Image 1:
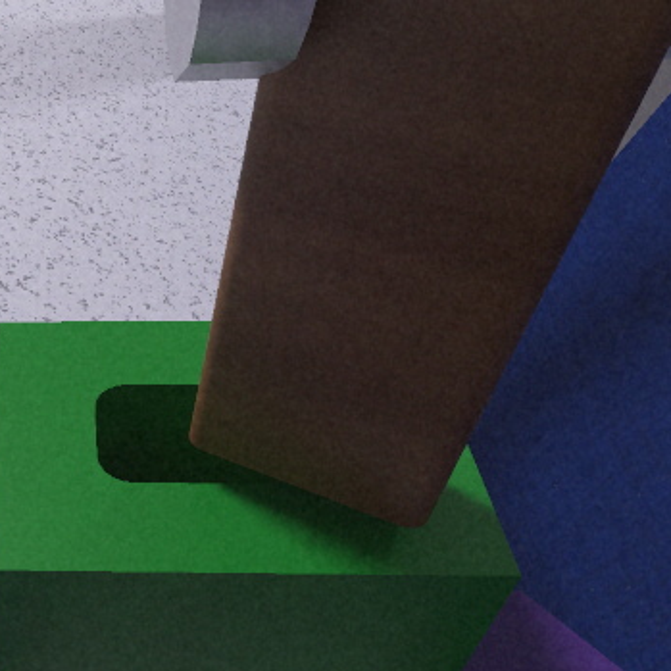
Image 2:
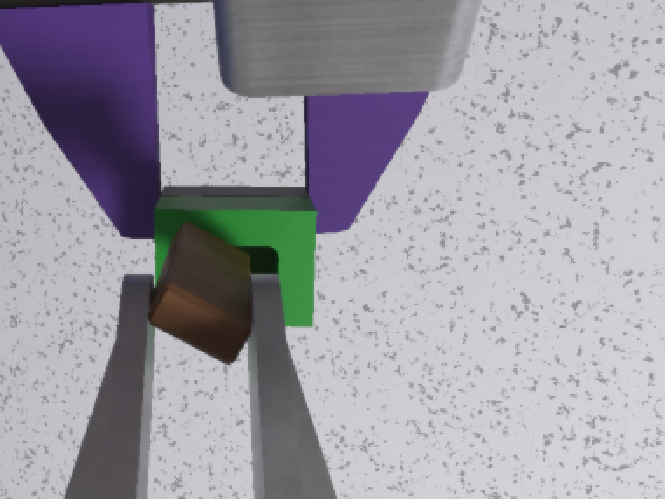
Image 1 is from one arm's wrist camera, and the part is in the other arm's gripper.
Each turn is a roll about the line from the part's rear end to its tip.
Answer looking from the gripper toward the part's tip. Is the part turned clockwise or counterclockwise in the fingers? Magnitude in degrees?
clockwise, 28°

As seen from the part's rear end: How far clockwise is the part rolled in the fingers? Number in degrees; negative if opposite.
28
